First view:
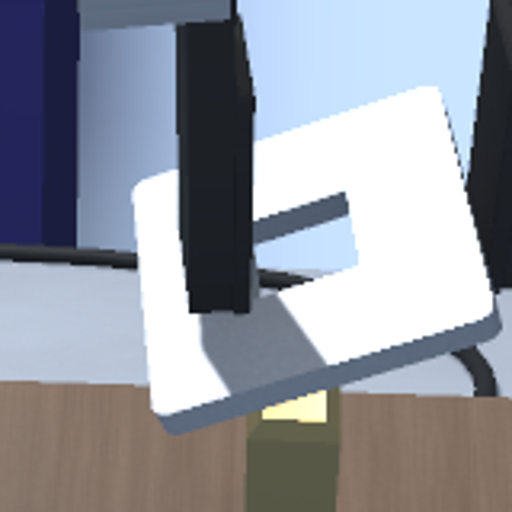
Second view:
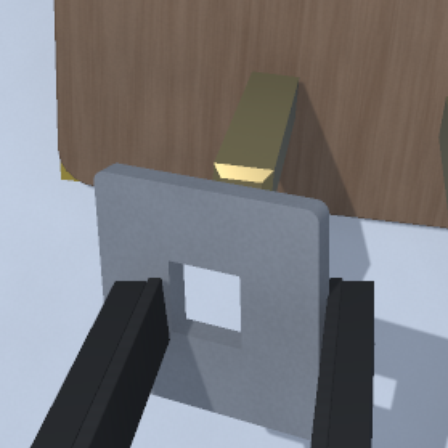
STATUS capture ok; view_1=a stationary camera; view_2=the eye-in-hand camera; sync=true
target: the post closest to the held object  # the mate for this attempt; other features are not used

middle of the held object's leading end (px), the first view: [311, 266]
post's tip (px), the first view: [294, 393]
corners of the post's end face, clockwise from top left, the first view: [263, 367], [325, 369], [325, 420], [262, 418]
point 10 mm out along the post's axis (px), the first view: [296, 348]
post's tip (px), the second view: [240, 197]
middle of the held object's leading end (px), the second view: [218, 292]
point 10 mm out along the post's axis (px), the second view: [230, 226]
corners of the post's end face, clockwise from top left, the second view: [221, 177], [262, 182], [259, 216], [218, 212]
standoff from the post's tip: 27.8 mm
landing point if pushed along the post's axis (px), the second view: [246, 201]
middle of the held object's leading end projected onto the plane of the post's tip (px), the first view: [304, 398]

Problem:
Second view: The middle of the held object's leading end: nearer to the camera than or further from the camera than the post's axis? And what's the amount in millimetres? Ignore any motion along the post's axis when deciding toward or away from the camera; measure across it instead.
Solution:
0.5 mm further

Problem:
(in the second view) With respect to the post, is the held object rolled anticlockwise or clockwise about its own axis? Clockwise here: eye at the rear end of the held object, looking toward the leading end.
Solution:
anticlockwise

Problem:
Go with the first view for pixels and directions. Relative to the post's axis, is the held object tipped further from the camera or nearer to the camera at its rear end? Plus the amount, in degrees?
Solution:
4° further

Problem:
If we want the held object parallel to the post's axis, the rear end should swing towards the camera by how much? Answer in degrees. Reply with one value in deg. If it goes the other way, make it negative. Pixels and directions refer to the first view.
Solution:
4
